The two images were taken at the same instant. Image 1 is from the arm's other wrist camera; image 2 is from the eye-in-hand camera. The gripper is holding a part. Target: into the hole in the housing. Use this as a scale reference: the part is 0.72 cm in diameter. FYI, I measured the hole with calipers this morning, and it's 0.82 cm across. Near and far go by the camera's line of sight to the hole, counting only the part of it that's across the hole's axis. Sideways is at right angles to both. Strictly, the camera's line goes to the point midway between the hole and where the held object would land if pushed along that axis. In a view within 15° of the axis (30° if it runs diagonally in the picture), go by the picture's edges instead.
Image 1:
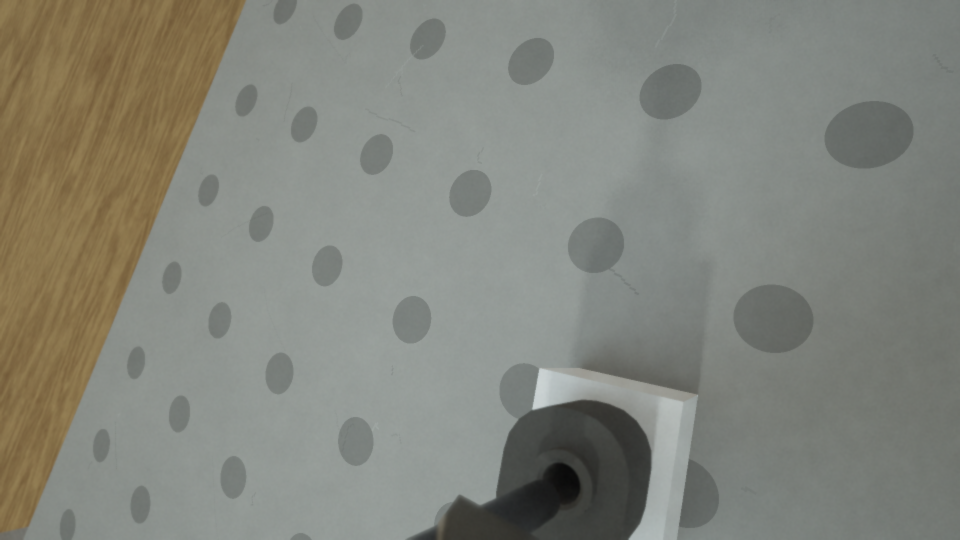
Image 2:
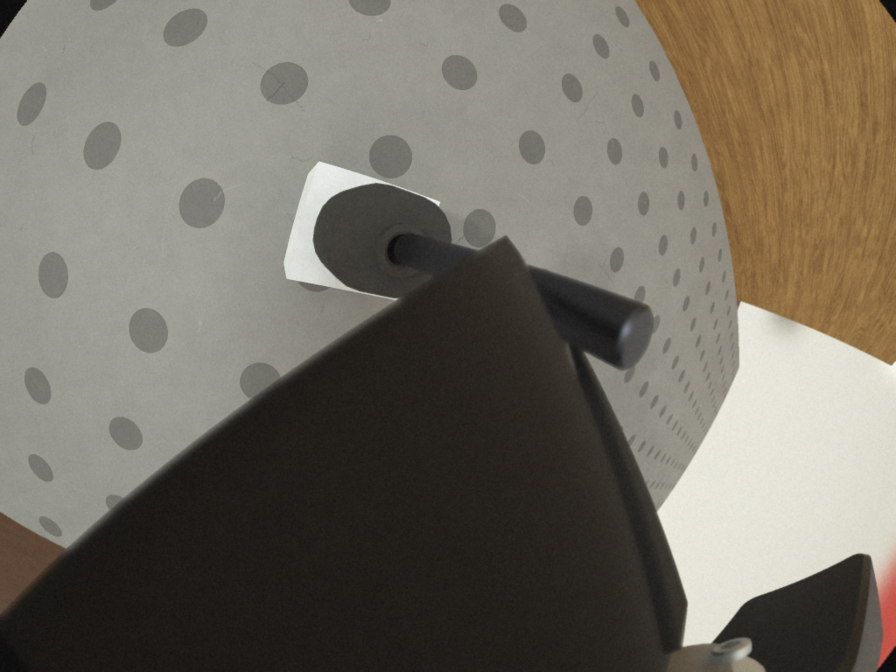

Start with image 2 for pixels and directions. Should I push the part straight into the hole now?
No. Tilt the part's back end 2° toward the camera, pivoting on its tip. Shift the part 0.7 mm down in the image and 1.8 mm away from the camera. Then slide it straight in.

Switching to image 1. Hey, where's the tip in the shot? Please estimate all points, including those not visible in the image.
(542, 499)

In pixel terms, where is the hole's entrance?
(559, 484)

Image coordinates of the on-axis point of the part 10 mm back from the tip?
(522, 510)

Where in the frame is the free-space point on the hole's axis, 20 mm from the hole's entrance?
(519, 508)

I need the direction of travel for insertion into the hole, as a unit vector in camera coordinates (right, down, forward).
[0.49, 0.16, 0.86]

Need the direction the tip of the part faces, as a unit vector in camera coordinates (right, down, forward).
[0.47, 0.20, 0.86]

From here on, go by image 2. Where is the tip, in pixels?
(408, 248)

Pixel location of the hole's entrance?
(403, 250)

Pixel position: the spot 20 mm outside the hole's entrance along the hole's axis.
(441, 263)

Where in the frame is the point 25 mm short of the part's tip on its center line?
(470, 270)

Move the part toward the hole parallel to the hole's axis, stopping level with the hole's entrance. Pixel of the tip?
(398, 245)

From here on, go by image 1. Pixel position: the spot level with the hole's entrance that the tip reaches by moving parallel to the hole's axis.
(554, 492)

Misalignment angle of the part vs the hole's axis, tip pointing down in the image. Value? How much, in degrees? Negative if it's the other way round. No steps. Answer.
1

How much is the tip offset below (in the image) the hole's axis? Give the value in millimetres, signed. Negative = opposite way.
0.7

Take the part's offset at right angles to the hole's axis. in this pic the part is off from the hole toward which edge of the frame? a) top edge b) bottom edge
b
